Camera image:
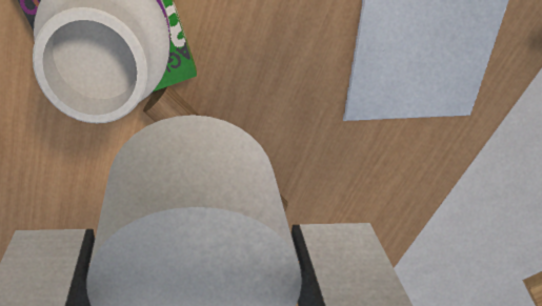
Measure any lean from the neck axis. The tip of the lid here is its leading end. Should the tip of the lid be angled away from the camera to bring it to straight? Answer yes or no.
yes
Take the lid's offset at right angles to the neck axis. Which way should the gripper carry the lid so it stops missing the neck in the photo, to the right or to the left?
It should carry it to the left.
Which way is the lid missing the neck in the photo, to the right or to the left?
It's missing it to the right.
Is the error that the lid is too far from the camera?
Yes
